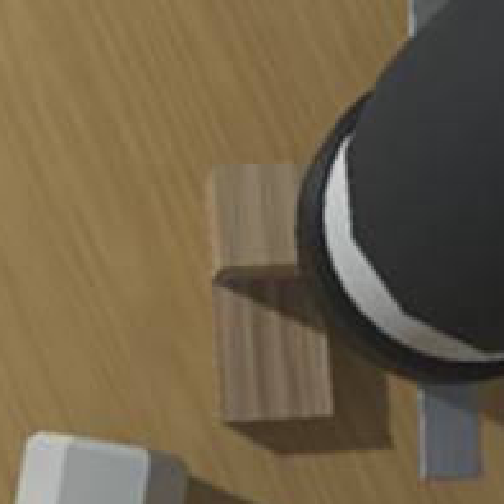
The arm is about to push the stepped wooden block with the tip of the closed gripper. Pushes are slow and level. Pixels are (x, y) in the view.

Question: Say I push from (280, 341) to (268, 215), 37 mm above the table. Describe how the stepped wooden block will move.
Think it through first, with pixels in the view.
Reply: In the view, it goes mostly up.
The center of mass is at (268, 255). Projected to the push's height, it's at (271, 251).
The push's line passes through the center of mass.
Pushing up, through the center of mass, slides it with almost no turn.
Answer: It slides along with almost no turn.
